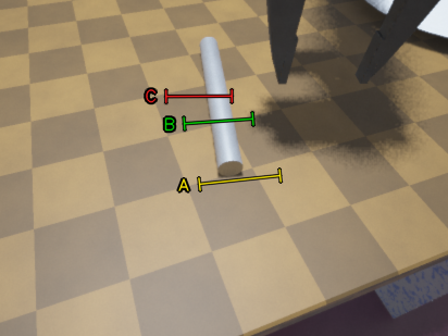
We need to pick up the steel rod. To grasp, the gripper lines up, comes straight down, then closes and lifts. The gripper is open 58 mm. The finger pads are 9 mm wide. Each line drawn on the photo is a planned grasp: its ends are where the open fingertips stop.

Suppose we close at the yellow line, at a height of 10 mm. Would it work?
No
